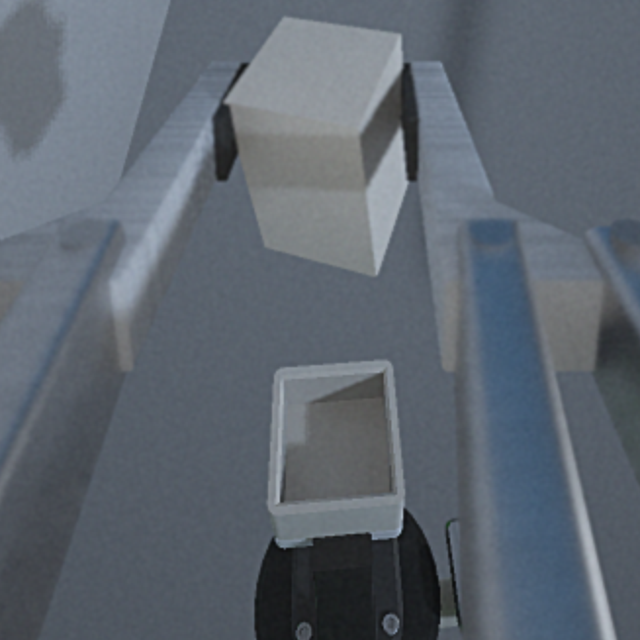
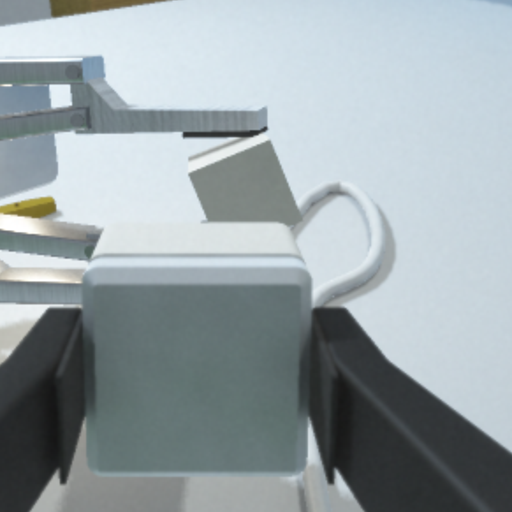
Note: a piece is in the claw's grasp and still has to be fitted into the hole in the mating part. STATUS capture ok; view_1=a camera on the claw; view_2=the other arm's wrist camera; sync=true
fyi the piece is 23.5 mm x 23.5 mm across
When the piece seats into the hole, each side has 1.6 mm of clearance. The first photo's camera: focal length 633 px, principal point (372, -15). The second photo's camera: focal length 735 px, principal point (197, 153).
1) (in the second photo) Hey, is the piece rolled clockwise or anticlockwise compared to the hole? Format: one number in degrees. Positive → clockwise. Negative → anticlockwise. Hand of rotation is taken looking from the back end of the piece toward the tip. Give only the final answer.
22
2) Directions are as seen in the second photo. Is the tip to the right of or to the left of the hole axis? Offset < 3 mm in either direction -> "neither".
Right
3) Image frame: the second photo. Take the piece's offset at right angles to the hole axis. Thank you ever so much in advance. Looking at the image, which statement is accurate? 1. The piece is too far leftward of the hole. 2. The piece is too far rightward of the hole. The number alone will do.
2
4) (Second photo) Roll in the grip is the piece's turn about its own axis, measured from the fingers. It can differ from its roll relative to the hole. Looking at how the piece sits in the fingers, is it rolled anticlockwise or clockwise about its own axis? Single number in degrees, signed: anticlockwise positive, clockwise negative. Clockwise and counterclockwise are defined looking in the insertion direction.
-18
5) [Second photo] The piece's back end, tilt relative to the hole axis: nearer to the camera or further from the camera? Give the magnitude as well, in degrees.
Further, 4°
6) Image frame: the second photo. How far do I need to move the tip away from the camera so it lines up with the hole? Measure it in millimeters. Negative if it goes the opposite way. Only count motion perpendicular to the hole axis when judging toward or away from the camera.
2
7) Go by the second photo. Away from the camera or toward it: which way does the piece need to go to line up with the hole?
away
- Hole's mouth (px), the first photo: (335, 430)
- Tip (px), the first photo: (340, 211)
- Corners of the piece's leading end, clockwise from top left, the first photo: (310, 157), (409, 178), (376, 277), (265, 247)
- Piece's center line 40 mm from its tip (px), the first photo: (316, 67)
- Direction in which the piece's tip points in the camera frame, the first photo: [0.07, 0.82, 0.56]
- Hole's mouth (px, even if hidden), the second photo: (197, 313)
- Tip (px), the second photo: (245, 197)
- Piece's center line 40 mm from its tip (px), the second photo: (236, 176)
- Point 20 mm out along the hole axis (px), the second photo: (197, 273)
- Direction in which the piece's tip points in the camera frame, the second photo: [0.00, 0.10, -0.99]
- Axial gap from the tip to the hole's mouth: 69 mm
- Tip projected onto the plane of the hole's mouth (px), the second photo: (272, 294)
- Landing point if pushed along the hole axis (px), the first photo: (346, 375)
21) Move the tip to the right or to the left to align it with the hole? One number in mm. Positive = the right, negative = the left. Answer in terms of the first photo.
-4
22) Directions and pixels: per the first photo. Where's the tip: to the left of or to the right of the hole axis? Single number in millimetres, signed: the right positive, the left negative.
4
